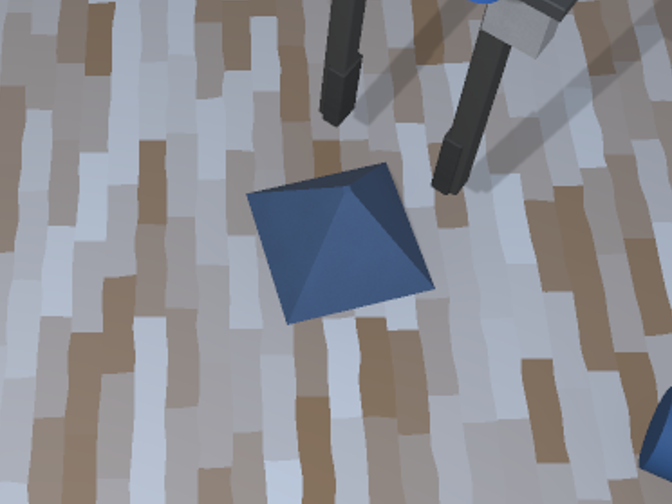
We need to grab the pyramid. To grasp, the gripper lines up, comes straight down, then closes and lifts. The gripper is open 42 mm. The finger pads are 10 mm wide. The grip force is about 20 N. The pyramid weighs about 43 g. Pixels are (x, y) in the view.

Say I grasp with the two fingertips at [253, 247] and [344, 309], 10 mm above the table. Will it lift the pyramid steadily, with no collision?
No
